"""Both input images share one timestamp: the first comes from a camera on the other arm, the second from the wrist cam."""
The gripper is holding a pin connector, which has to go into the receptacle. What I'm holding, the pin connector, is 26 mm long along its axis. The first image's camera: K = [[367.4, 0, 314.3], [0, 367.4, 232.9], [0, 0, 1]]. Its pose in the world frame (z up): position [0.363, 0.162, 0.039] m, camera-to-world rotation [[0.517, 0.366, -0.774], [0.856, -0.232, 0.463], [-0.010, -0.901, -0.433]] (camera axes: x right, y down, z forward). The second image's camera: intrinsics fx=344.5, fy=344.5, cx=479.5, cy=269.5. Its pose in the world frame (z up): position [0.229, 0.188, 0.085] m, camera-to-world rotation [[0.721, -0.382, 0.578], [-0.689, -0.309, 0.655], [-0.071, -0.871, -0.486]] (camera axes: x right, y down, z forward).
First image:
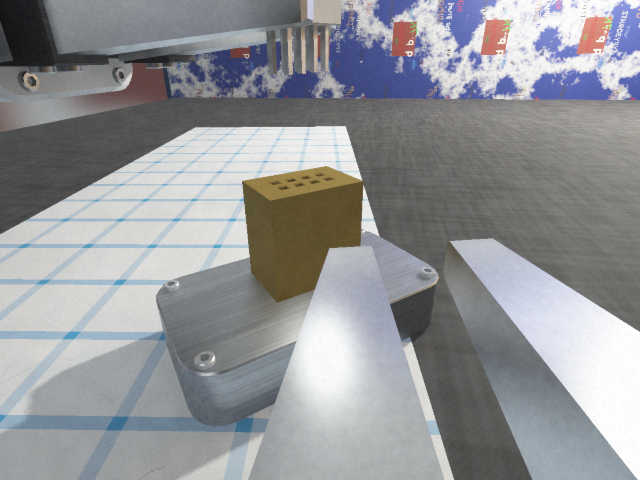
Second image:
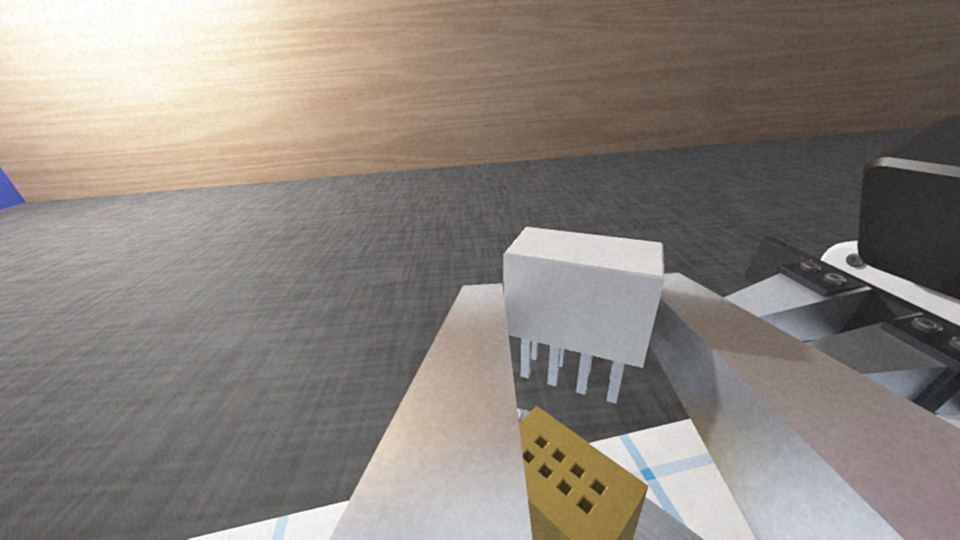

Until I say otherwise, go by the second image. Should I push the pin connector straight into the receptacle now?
Not yet. Turn the pin connector 23° clockwise, as seen from its back end. Then slide it straight in.
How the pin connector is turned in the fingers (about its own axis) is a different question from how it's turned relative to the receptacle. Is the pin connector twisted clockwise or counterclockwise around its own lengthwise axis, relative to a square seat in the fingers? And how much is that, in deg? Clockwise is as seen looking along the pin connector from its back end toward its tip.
clockwise, 24°
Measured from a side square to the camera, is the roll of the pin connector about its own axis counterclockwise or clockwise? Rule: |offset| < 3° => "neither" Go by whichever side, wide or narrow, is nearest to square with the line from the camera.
clockwise
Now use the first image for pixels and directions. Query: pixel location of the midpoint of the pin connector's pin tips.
(299, 72)
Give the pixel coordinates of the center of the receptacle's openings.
(302, 180)
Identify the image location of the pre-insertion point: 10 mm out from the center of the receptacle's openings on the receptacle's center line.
(301, 147)
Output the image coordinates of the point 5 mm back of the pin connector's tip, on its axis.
(299, 51)
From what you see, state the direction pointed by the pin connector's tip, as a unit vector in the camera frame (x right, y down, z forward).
[0.01, 0.89, 0.46]
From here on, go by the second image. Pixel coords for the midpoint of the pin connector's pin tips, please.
(569, 376)
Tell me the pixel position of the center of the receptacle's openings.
(562, 470)
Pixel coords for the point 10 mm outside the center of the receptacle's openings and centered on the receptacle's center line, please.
(564, 442)
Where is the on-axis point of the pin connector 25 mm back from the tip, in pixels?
(583, 254)
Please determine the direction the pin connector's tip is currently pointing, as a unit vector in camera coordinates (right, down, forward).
[0.04, 0.88, 0.48]
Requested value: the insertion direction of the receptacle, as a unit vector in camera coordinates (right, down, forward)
[0.07, 0.87, 0.49]
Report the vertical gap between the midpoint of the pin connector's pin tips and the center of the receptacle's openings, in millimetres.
30 mm
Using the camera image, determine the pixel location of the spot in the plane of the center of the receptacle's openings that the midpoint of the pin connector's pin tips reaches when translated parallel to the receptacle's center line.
(562, 470)
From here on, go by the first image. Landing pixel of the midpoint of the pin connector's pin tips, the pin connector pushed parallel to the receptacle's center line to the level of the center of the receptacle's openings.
(302, 181)
